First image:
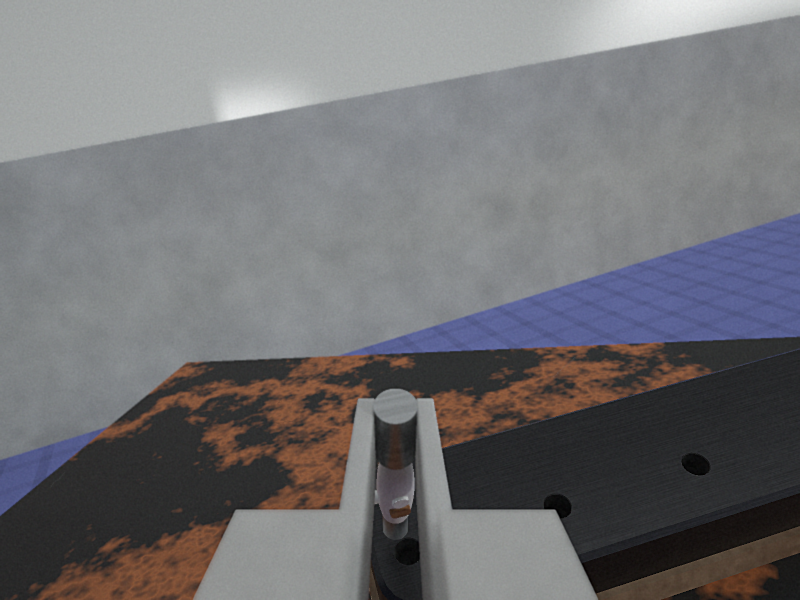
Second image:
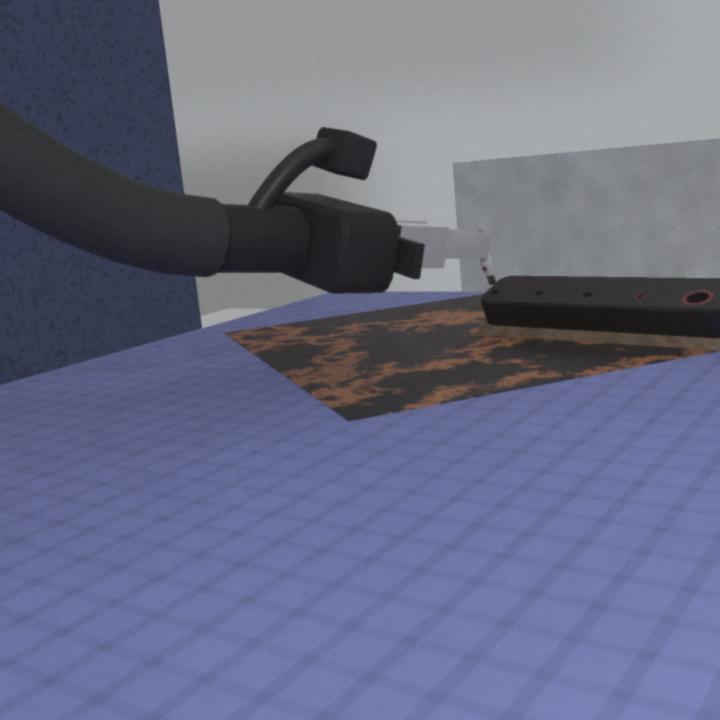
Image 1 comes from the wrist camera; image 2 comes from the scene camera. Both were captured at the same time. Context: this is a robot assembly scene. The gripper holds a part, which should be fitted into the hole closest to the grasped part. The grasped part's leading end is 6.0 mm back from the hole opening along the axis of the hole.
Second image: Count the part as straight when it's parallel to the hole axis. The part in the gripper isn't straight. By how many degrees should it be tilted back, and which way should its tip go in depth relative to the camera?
6°, tip toward the camera

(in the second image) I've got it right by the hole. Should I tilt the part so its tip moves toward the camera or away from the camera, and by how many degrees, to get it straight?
Tip toward the camera, 6°

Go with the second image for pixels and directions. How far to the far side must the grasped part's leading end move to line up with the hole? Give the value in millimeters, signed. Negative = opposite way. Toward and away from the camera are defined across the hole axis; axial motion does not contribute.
-3

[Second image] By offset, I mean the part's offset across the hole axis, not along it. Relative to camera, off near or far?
Far

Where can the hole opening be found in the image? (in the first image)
(408, 551)

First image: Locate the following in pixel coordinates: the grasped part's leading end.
(395, 528)

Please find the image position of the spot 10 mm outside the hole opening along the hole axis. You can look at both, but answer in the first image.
(405, 528)

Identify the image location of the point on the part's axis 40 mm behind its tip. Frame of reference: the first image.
(395, 425)

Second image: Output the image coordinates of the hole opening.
(494, 292)

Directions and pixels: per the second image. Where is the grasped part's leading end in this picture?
(492, 282)

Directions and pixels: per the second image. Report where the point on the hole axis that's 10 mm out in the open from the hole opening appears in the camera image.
(490, 280)

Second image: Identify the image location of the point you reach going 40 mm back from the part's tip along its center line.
(478, 236)

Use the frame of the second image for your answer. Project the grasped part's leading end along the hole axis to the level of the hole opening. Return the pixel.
(494, 289)

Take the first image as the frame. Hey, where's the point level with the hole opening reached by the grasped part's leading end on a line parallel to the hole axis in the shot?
(397, 541)

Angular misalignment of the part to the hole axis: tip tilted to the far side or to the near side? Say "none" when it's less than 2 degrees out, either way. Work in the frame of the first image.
Far side

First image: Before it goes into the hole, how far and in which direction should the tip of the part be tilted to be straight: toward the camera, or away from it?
4° toward the camera

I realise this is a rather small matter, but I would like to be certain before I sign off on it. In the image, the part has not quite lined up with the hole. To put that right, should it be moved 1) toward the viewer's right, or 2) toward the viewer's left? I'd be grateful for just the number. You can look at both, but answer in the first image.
1

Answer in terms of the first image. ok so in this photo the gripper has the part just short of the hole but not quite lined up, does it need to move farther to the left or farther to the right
farther to the right
